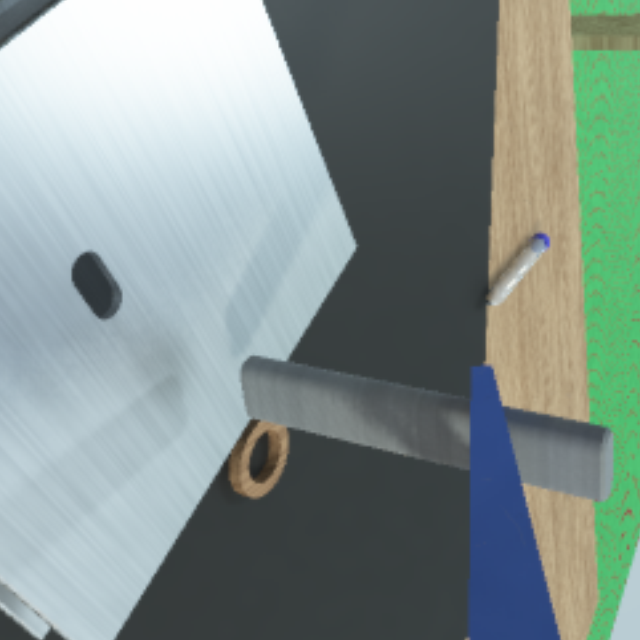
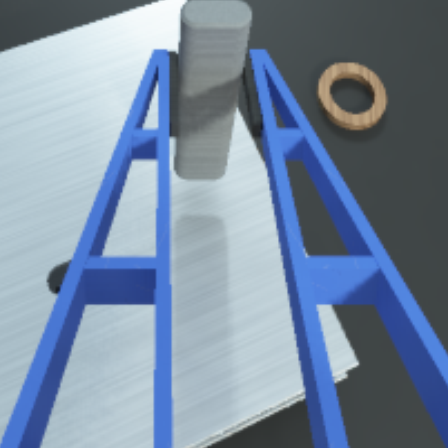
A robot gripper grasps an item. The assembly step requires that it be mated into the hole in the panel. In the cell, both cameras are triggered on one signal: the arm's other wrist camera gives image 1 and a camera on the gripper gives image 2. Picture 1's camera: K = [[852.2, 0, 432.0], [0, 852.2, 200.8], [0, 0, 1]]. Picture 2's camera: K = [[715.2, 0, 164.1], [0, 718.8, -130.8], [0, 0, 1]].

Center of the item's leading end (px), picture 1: x=250, y=386
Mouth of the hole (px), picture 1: x=97, y=286
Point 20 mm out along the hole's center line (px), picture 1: x=184, y=301
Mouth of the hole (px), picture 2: x=75, y=273
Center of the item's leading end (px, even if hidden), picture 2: x=200, y=168
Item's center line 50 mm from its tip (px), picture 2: x=209, y=77
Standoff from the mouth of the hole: 10.5 mm
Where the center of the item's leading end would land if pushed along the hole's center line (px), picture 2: x=198, y=183
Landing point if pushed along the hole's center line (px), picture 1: x=210, y=377
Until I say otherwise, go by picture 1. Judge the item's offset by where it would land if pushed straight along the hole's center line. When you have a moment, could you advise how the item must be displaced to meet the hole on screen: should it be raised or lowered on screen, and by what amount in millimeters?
Raised, 12.8 mm
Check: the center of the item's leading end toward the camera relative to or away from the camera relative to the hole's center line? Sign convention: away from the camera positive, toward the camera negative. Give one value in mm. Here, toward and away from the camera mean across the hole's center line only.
38.2
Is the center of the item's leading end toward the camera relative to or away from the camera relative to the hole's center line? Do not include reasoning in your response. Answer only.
Away
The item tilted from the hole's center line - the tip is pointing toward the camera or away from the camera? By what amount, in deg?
Toward, 1°
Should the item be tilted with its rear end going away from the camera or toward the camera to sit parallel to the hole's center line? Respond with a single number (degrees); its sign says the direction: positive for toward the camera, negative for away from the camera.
1
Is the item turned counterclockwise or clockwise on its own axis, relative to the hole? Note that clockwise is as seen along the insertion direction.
Clockwise
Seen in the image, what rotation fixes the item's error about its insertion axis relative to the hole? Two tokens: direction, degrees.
anticlockwise 21
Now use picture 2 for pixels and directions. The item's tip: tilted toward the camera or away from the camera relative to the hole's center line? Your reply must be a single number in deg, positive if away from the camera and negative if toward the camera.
0
